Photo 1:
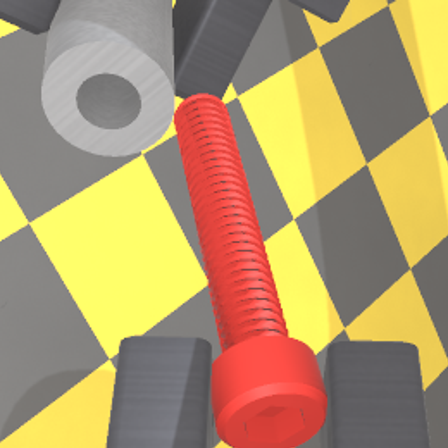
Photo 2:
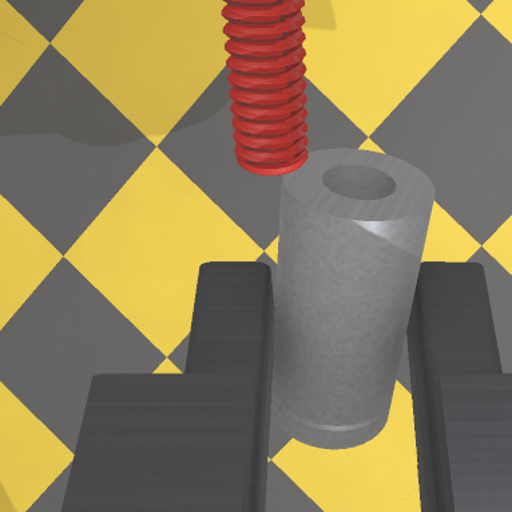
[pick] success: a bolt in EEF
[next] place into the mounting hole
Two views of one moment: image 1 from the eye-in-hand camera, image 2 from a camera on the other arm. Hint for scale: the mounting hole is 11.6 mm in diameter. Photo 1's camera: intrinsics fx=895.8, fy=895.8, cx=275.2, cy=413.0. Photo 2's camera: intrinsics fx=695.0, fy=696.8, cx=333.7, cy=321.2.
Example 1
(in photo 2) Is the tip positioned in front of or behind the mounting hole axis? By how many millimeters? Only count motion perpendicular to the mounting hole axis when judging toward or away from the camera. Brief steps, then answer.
Photo 2: tip at (272, 159), mounting hole at (359, 181)
Photo 1: tip at (201, 116), mounting hole at (108, 102)
Let g be the gap along the axis, d the offset away from photo 2's camera, and s the offset to the right in photo 2
s ≈ -12.8 mm
In photo 2 it looks 1.4 mm out along the axis: 0.89 g + 0.45 d + 0.03 s = 1.4
In photo 1 it looks 0.8 mm out along the axis: 0.57 g + 0.75 d - 0.34 s = 0.8
Solving: g = 7.1 mm, d = -10.2 mm
Answer: in front, 10.2 mm

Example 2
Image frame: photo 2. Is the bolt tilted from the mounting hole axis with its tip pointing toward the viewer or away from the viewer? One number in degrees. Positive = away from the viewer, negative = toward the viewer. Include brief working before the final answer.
Tip at (272, 159)
10 mm back along its center line: (267, 87)
If it were straight, that would be at (275, 86)
The difference has a component of 1.6 px toward the viewer
At about 2.9 px/mm, that's 1.6 / 2.9 = 0.6 mm
Its back end leans asin(0.6 / 10) = 3° that way, so its tip points away from the viewer
Answer: 3
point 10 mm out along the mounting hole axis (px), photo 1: (107, 136)
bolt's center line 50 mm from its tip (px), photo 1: (251, 327)
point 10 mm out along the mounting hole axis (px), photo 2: (367, 119)
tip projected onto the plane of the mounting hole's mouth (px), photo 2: (269, 206)
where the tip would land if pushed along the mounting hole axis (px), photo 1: (199, 92)

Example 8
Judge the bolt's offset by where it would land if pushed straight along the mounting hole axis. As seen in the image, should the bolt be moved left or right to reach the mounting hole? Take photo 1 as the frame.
Left
